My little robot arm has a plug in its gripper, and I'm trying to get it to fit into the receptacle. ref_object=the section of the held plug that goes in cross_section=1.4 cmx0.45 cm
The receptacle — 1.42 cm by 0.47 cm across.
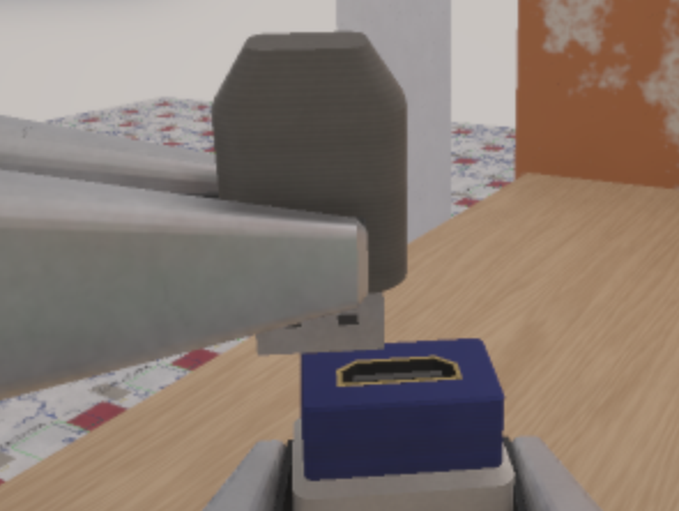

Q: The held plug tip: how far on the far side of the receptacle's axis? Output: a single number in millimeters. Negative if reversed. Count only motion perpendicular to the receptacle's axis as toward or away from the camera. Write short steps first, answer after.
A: Tip at [321, 342], receptacle at [397, 370]
Gap along the axis ≈ 9.1 mm
Pushed straight in, it lands at [324, 411]
Its miss has a component of 38.2 px toward the camera
Scale that way ≈ 4.52 px/mm
Offset = 38.2 / 4.52 = 8.5 mm
So: -8.5

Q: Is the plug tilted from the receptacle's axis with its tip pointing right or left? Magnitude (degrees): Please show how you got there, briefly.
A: Tip at [321, 342]
30 mm back along its center line: [308, 86]
If it were straight, that would be at [309, 80]
The difference has a component of 0.3 px right
At about 10.02 px/mm, that's 0.3 / 10.02 = 0.0 mm
Its rear end leans asin(0.0 / 30) = 0° that way
So: 0°

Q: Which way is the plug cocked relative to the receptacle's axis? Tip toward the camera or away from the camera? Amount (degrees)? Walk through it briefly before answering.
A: If it were straight, the plug would be seen about 61° from end-on
It's seen about 56° from end-on
Its rear end leans 61 - 56 = 5° toward the camera, so its tip points away from the camera
So: away, 5°

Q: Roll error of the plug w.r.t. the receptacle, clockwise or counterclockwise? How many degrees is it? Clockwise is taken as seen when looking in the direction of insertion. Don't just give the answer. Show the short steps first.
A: Across its tip, its midline runs from [258, 345] to [383, 339]
Matched to the receptacle, that would run from [258, 346] to [383, 338]
So it's rolled about 1° clockwise
So: clockwise, 1°

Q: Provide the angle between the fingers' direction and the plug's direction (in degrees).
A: 89°

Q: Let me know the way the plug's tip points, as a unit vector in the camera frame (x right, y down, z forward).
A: [0.01, 0.91, 0.42]

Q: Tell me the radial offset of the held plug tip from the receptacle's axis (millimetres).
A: 12.4 mm
